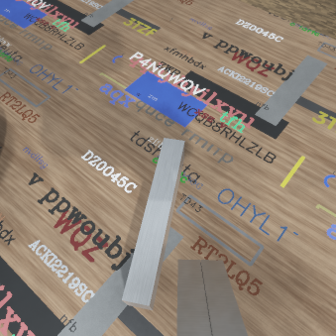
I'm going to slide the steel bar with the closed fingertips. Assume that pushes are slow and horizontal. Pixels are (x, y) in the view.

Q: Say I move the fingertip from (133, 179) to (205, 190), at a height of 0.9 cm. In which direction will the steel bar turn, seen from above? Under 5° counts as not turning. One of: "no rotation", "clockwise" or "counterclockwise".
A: clockwise
